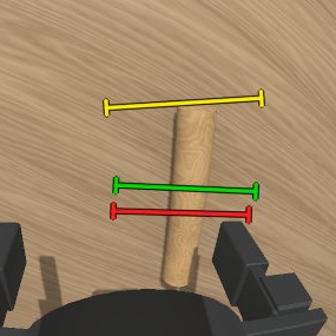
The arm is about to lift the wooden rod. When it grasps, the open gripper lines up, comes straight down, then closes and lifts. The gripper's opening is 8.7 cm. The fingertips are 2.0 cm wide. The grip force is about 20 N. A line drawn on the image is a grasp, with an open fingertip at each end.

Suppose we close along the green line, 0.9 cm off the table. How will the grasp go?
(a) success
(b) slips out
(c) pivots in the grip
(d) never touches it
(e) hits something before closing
a
